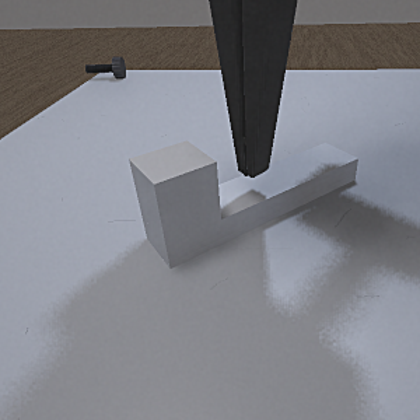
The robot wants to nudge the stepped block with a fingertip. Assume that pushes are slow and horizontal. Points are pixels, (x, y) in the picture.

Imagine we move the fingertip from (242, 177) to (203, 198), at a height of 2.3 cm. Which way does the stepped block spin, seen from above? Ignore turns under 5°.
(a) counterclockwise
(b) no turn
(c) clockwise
b

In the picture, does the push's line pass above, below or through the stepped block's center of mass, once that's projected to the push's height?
Through it

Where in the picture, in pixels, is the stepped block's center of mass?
(236, 193)
